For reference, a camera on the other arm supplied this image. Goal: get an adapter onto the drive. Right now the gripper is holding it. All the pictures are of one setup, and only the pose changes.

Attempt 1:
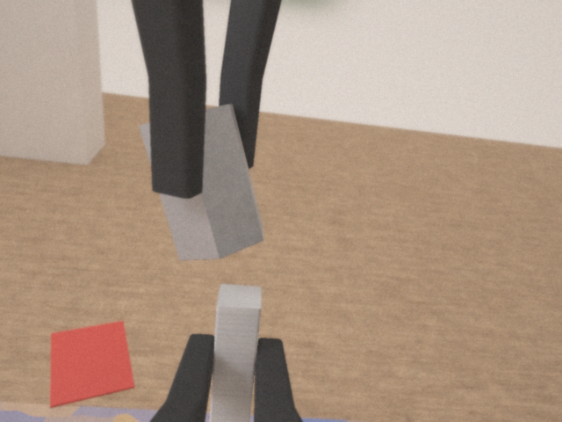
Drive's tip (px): (240, 295)
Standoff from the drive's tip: 14 mm

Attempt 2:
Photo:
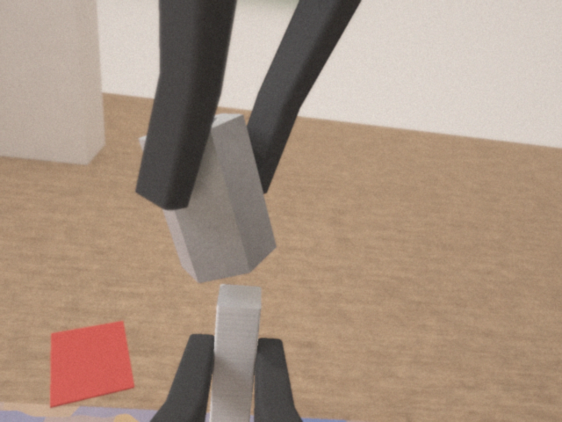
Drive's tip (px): (240, 295)
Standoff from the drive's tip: 12 mm

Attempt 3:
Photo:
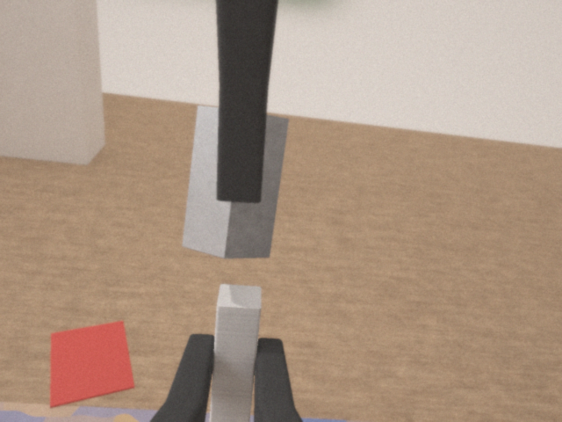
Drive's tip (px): (240, 295)
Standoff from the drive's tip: 14 mm

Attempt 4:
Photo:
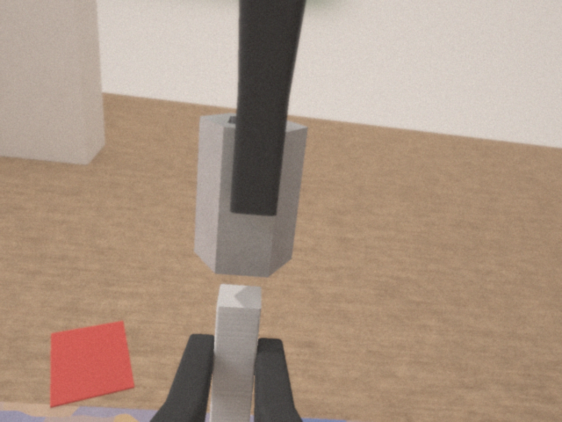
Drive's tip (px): (240, 295)
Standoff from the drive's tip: 13 mm
